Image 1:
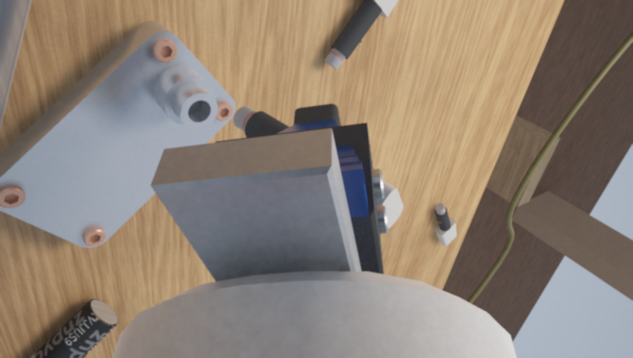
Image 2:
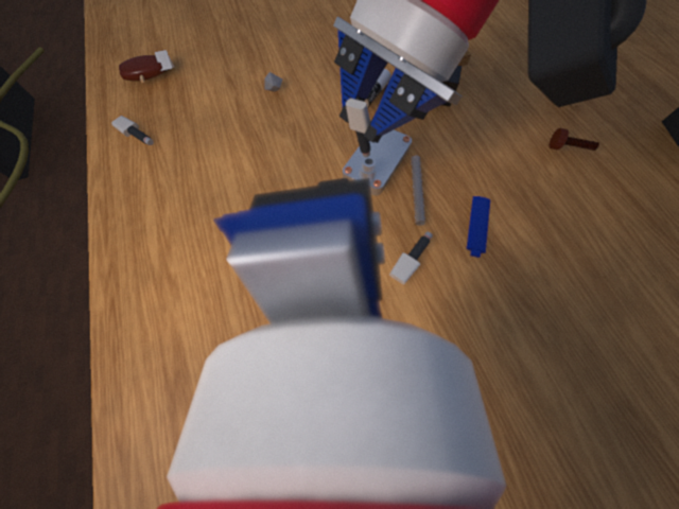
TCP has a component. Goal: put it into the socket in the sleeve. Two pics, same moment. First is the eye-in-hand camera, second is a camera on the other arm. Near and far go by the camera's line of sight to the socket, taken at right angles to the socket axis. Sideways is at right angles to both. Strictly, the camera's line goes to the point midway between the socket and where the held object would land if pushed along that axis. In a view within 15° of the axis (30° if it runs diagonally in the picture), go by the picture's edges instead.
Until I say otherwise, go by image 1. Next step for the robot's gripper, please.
Tilt the component's rear end 8 degrees down in the image and 10 degrees toward the camera, pivoting on its tip. Move the component 7.2 mm down in the image. Then guide it straight in.
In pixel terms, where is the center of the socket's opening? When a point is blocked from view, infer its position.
(199, 111)
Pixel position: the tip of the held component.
(242, 116)
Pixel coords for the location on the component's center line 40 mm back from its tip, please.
(356, 187)
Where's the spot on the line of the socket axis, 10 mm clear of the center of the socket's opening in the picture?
(214, 126)
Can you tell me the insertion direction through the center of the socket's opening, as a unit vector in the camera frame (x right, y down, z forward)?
[-0.58, -0.52, 0.63]
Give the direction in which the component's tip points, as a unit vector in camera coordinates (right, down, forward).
[-0.74, -0.47, 0.48]
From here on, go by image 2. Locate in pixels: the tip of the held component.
(366, 154)
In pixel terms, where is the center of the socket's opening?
(369, 161)
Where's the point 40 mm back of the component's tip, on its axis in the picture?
(358, 115)
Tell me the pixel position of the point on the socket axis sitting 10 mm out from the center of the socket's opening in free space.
(370, 153)
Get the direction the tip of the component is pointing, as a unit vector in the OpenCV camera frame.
[0.22, 0.36, 0.91]
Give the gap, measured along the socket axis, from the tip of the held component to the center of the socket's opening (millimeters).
15.5 mm
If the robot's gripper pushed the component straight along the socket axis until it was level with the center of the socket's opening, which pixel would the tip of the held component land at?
(365, 167)
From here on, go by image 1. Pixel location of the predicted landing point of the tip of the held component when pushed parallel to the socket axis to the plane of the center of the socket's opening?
(216, 94)
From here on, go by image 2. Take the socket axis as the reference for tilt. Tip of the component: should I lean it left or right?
Left.
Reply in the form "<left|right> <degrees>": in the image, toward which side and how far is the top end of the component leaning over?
left 12
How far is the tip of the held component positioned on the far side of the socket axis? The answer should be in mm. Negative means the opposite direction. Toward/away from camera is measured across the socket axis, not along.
-6.6
